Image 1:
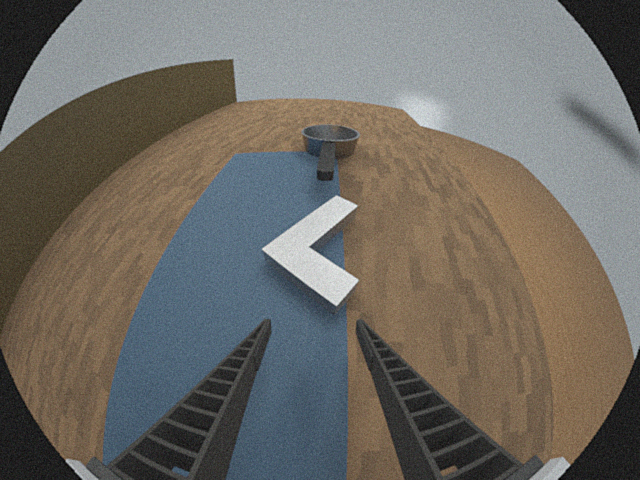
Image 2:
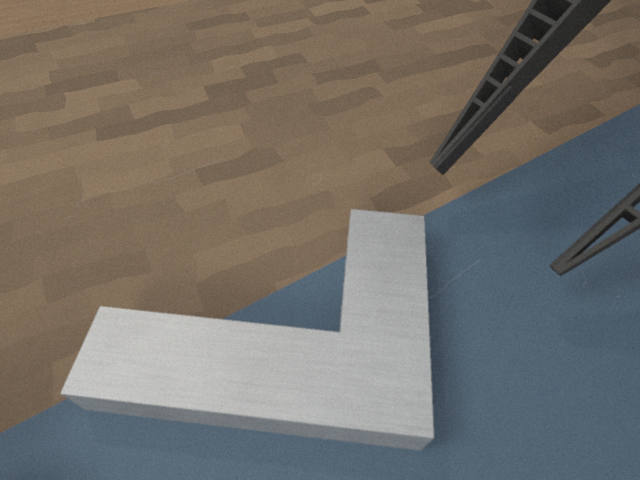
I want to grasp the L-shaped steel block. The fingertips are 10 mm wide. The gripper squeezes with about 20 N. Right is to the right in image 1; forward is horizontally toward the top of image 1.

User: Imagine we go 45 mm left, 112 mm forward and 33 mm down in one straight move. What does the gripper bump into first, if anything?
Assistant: The L-shaped steel block
